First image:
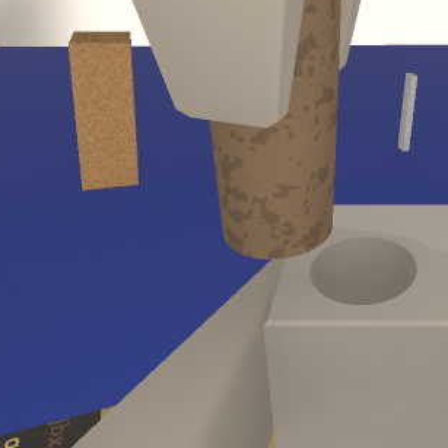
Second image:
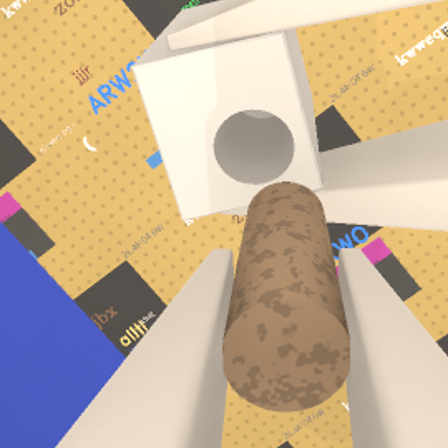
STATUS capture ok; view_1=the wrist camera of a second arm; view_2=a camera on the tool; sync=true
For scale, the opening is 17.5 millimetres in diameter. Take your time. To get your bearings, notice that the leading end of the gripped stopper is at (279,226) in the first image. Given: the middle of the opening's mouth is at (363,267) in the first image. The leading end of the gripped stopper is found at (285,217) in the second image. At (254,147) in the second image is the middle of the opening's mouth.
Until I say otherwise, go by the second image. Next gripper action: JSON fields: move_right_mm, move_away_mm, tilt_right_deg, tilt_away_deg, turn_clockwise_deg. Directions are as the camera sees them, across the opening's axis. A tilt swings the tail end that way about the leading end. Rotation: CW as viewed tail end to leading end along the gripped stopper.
{"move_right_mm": -7.5, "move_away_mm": -10.4, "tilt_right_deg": 0, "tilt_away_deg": 2, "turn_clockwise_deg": 0}
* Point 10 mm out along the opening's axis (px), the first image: (362,214)
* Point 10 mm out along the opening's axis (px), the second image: (251,168)
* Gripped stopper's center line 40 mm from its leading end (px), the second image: (286,355)
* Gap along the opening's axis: 10 mm
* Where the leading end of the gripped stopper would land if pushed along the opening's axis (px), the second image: (285,193)
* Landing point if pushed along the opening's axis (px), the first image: (283,284)
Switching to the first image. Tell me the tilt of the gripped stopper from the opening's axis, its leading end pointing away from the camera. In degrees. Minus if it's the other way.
1.2
